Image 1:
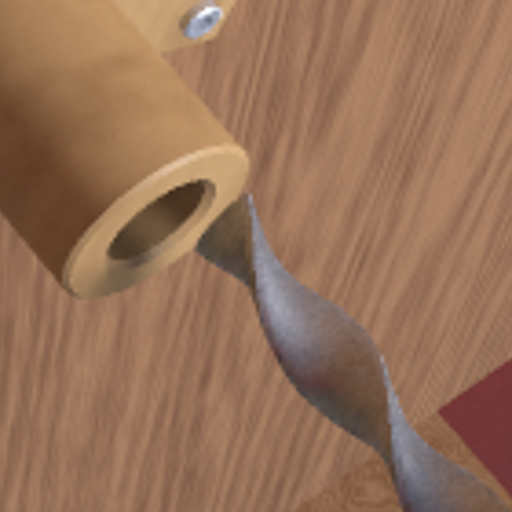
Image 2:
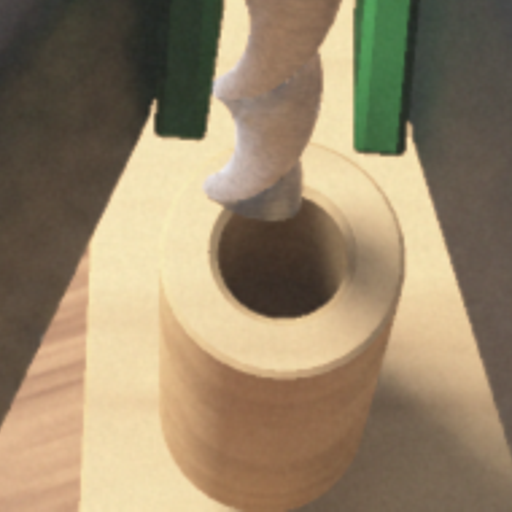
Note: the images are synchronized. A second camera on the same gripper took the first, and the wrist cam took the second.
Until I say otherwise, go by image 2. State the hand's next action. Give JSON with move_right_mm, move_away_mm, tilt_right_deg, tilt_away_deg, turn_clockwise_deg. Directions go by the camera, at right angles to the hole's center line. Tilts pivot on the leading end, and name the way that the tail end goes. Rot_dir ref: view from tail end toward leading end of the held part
{"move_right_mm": 2.5, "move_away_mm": -2.6, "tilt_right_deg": -1, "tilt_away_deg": 2, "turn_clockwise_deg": 0}
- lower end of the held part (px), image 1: (222, 222)
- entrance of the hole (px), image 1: (161, 225)
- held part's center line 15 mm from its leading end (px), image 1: (341, 372)
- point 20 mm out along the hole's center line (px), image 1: (327, 422)
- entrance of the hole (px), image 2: (282, 252)
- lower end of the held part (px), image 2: (251, 195)
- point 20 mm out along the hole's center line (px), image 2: (299, 130)
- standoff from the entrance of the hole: 2.7 mm
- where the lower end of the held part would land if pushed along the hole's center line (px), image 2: (250, 211)
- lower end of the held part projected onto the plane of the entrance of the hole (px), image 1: (200, 196)
